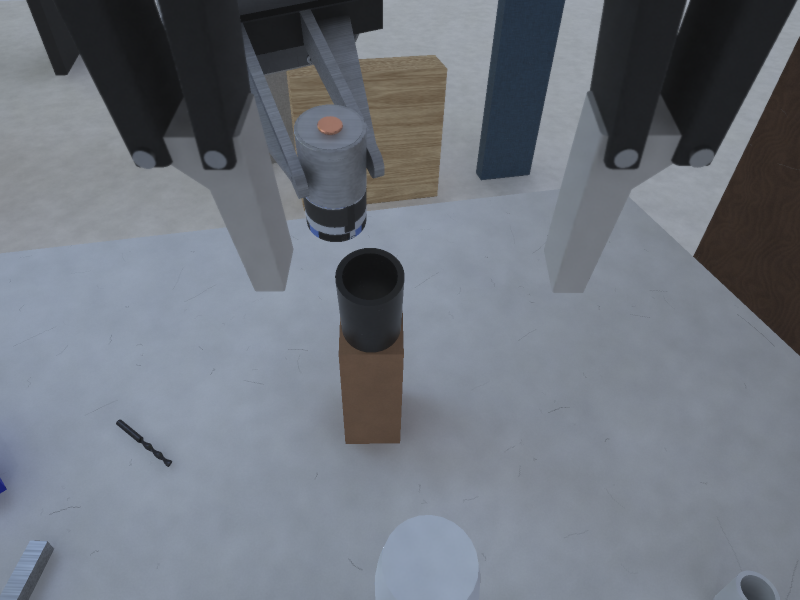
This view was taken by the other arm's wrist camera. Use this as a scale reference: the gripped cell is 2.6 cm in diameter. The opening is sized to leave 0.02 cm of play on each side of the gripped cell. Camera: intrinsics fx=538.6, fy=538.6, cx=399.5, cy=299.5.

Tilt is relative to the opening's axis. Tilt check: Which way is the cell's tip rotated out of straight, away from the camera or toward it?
The tip is rotated 2° toward the camera.
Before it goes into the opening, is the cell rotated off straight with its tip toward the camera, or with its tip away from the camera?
It's rotated with its tip toward the camera.
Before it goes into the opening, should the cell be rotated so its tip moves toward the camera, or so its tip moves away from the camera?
It should be rotated so its tip moves away from the camera.
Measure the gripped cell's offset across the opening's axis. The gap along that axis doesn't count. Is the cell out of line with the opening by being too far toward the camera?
No
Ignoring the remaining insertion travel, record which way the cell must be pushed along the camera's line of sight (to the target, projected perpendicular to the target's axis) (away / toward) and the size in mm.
Toward, 11.9 mm
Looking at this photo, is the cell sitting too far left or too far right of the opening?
It's sitting too far left.
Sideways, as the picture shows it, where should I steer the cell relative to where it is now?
Further right
